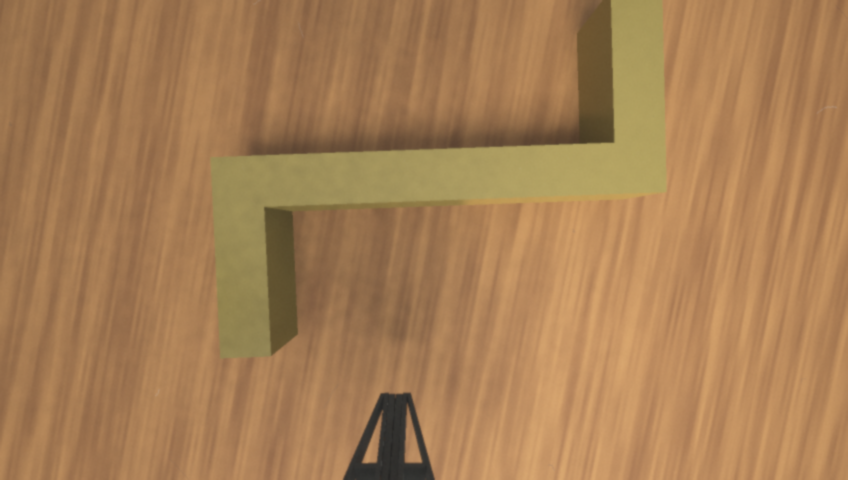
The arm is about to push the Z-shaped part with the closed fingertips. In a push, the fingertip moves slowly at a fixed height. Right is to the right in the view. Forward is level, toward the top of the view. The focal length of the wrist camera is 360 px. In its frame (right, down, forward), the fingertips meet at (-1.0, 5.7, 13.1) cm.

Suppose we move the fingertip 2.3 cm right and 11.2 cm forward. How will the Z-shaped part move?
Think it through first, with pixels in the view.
The push goes from (396, 397) to (460, 87).
In the view, it goes mostly up.
The center of mass is at (437, 180).
The push's line passes through the center of mass.
Pushing up, through the center of mass, slides it with almost no turn.
Answer: It slides along with almost no turn.
